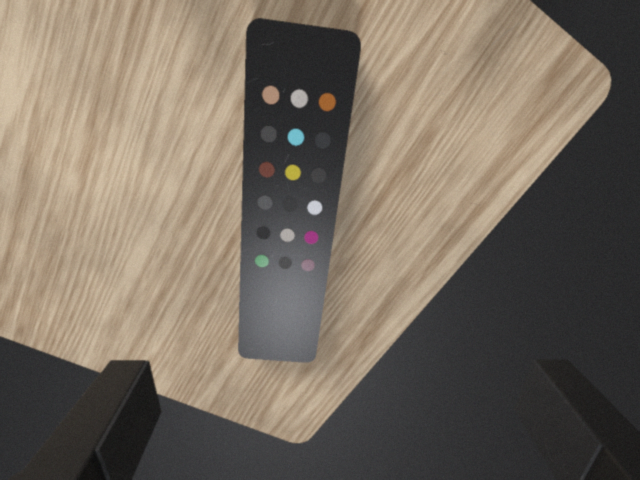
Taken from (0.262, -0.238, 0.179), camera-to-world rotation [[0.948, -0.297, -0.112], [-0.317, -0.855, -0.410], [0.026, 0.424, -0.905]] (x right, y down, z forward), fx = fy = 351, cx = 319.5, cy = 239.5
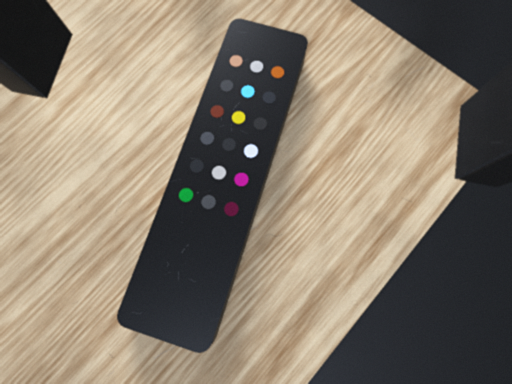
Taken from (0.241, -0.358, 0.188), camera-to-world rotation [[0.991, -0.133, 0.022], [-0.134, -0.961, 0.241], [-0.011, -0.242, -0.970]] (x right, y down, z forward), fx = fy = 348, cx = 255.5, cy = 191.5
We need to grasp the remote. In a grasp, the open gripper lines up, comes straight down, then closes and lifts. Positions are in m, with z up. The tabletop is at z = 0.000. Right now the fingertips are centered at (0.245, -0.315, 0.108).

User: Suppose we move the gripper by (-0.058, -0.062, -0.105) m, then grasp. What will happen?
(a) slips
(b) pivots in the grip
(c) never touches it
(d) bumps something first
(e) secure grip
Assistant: e

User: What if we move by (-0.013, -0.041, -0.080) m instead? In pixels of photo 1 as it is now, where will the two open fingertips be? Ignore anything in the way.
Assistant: (233, 324) and (422, 324)
